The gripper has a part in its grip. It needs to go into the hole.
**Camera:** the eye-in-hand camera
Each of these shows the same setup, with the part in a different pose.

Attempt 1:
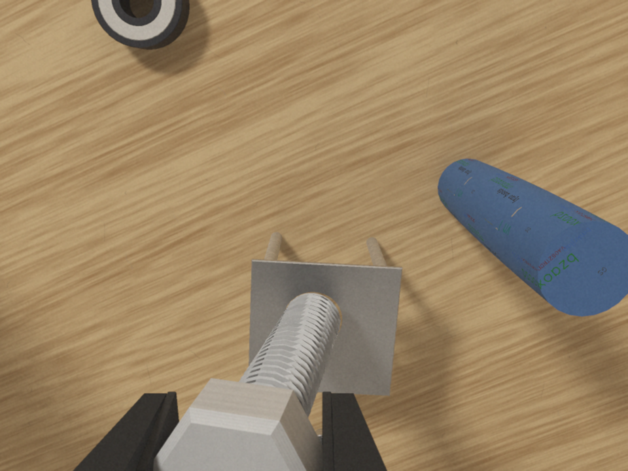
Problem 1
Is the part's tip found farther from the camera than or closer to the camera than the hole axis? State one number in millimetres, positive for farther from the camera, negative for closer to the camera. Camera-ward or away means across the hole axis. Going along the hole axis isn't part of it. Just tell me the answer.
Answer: -4.5
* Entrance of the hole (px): (312, 319)
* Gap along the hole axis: 9.6 mm

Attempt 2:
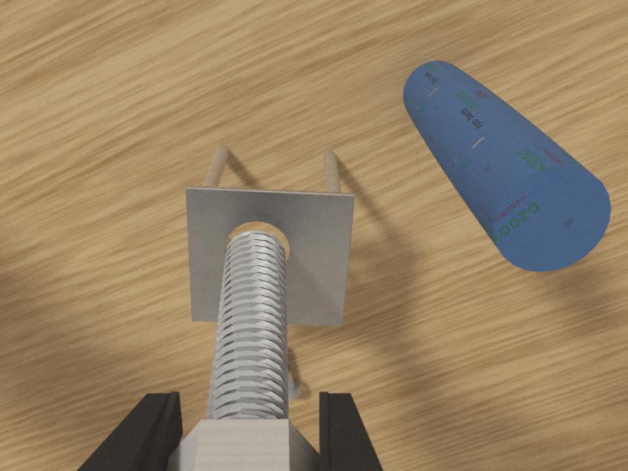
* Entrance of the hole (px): (257, 250)
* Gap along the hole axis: 1.7 mm

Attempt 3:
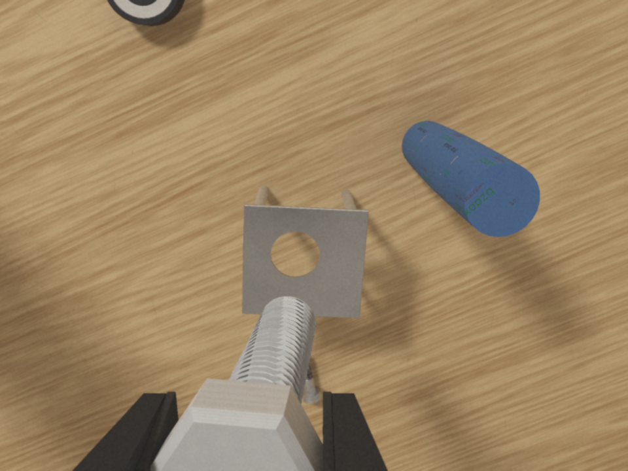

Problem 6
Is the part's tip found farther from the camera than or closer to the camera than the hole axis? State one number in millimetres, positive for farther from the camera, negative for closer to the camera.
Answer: 4.8
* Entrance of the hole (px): (295, 254)
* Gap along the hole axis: 56.7 mm

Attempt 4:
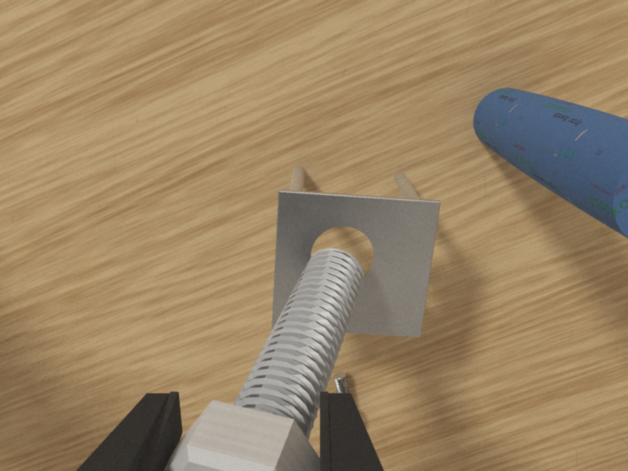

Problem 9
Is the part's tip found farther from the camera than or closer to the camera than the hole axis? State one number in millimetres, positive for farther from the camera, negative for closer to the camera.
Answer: 2.8
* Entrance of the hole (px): (342, 256)
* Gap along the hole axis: 6.4 mm

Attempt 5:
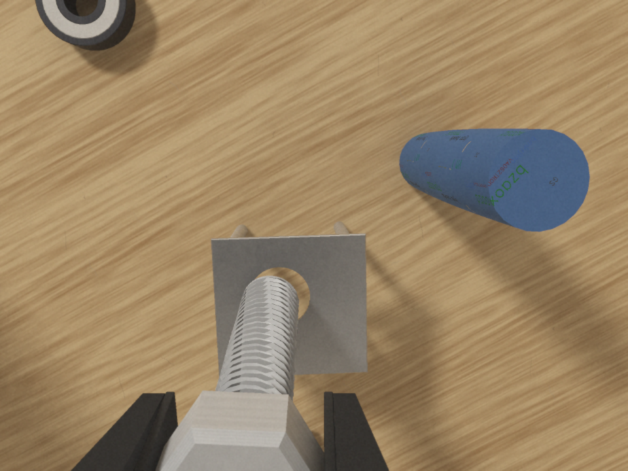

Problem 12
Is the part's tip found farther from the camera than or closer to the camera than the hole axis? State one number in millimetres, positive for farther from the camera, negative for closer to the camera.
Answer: 0.5
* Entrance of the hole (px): (279, 297)
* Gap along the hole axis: 4.3 mm

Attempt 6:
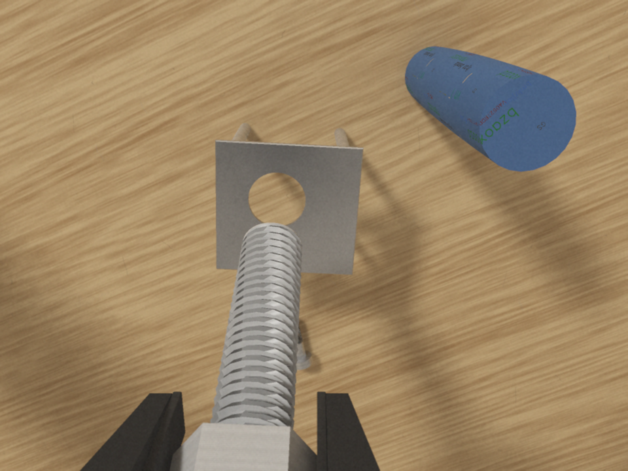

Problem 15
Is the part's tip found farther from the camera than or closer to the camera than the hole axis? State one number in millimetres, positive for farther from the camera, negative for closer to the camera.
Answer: 4.8
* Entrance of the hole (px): (276, 200)
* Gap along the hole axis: 31.9 mm

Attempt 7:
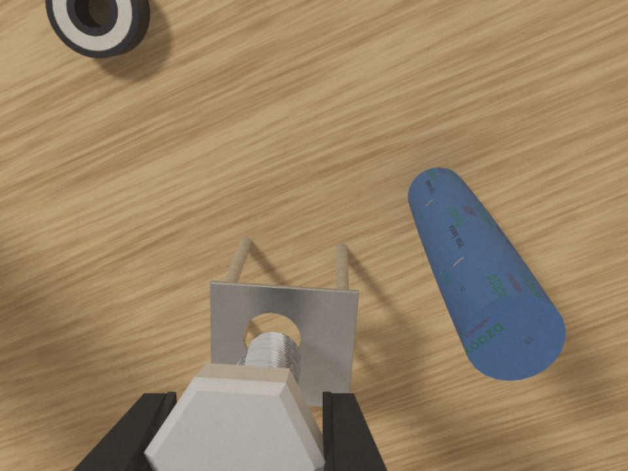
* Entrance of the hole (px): (271, 338)
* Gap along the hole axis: 13.3 mm

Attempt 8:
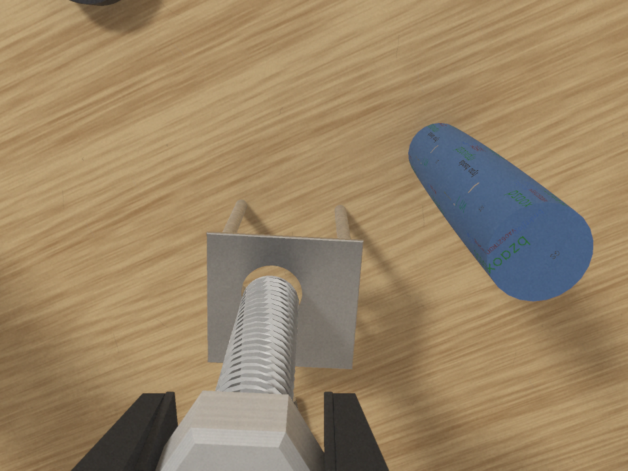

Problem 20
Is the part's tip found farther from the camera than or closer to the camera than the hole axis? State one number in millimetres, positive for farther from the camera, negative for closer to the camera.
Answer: 0.0
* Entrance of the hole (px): (271, 293)
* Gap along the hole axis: 5.6 mm
